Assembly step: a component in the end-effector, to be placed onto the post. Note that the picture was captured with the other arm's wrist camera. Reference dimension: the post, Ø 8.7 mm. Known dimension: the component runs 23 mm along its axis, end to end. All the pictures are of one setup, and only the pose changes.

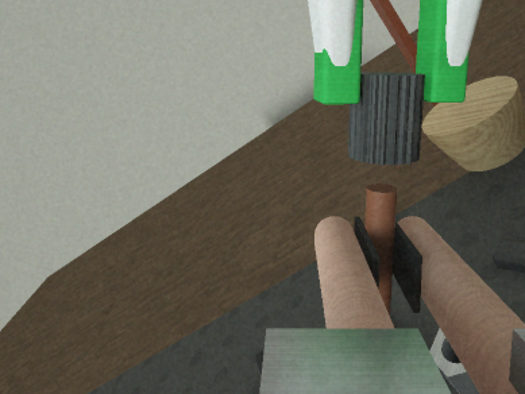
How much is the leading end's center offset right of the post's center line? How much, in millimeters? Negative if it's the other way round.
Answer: 0.0
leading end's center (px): (383, 156)
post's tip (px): (381, 188)
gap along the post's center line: 9.3 mm

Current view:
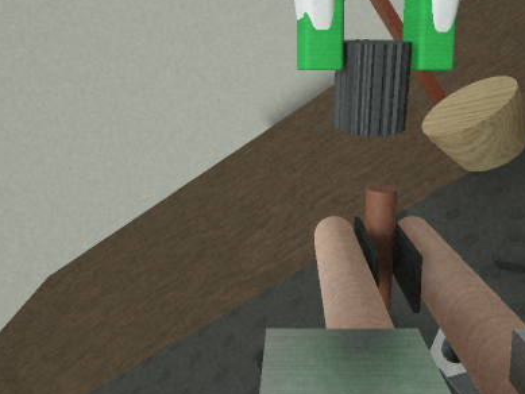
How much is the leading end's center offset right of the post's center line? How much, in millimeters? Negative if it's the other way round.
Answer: -4.3
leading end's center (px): (368, 127)
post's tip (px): (381, 188)
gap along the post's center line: 17.9 mm

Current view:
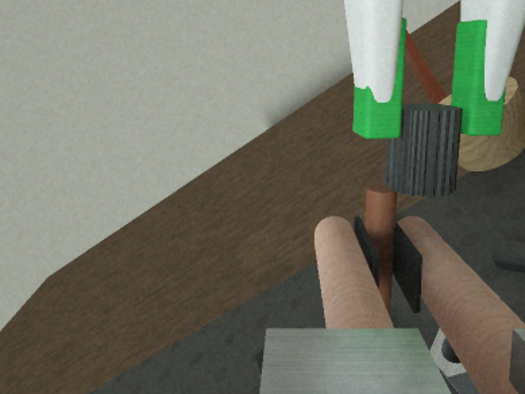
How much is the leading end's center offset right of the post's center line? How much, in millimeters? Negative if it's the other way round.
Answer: 10.6
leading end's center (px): (419, 186)
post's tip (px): (381, 188)
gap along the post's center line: 0.1 mm

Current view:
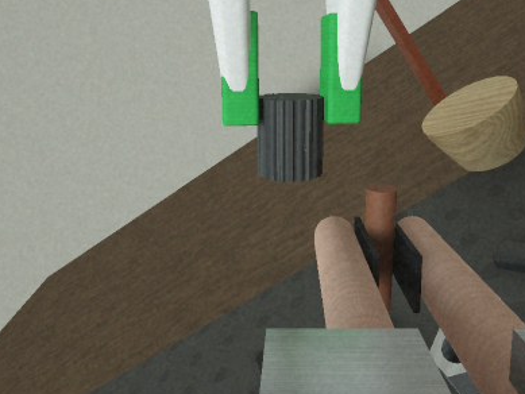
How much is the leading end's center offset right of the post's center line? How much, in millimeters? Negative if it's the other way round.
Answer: -27.2
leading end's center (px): (290, 172)
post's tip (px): (381, 188)
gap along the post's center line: 2.2 mm

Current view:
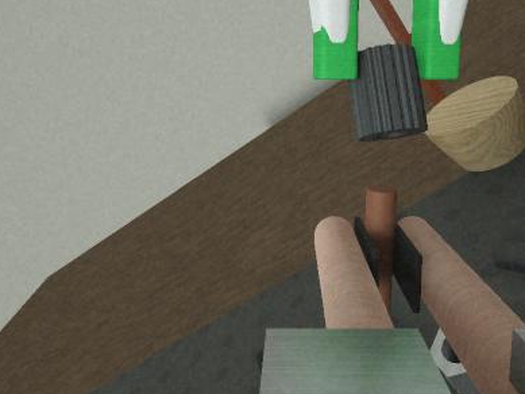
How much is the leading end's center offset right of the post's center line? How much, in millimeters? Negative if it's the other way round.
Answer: 2.1
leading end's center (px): (391, 135)
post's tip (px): (381, 188)
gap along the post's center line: 15.5 mm

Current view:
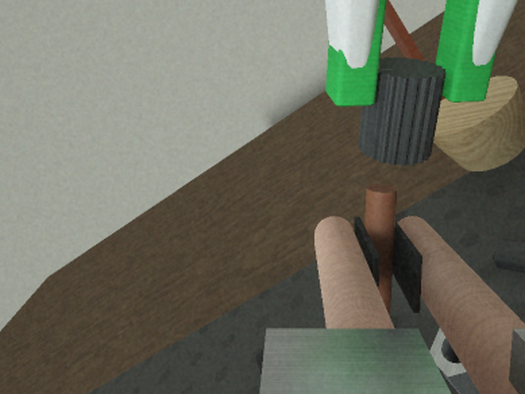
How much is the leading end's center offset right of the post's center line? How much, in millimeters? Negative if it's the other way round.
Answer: 2.8
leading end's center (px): (393, 148)
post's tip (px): (381, 188)
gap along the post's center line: 12.1 mm

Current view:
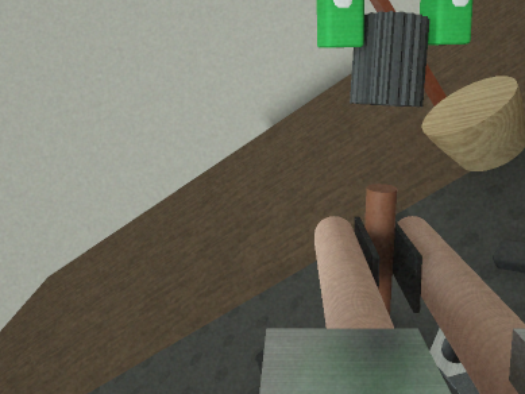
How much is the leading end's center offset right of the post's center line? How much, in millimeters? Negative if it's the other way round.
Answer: 0.0
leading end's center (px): (385, 104)
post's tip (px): (381, 188)
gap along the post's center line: 24.1 mm

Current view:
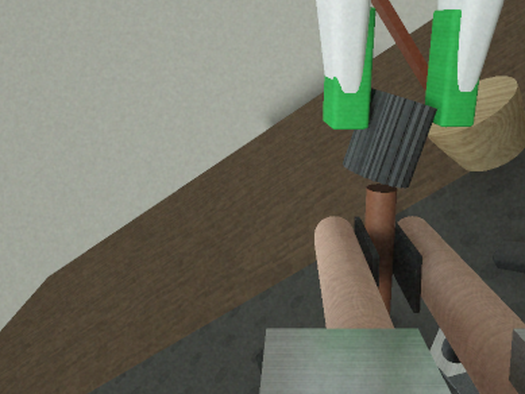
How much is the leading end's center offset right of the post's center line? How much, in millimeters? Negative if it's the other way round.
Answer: -2.0
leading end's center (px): (375, 175)
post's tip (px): (381, 188)
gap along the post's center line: 3.6 mm
